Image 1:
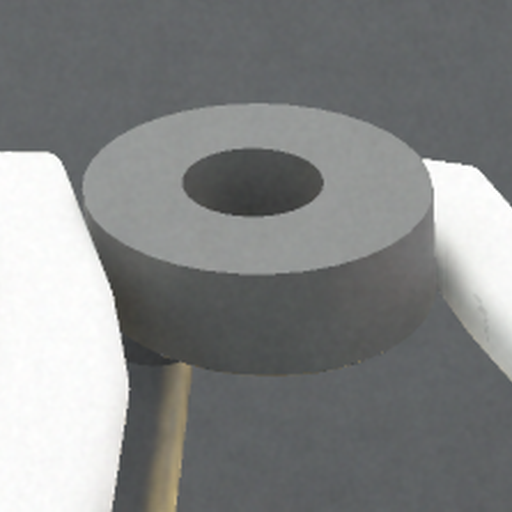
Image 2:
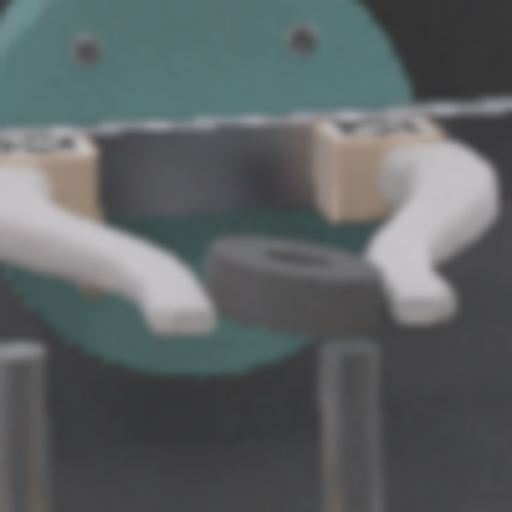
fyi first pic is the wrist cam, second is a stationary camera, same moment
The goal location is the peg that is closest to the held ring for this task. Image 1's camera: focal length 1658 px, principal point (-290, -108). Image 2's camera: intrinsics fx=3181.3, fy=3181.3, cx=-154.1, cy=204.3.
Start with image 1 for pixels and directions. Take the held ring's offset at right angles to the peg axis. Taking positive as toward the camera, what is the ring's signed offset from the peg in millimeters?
-2.6 mm

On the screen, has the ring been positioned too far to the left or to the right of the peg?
It has been positioned too far to the right.

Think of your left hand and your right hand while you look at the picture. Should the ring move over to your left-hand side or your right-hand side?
It should move over to the left-hand side.

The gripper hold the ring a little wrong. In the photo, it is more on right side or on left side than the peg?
Right side

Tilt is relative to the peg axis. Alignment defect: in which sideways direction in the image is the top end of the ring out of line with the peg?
Left

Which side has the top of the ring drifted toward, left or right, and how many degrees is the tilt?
Left, 10°
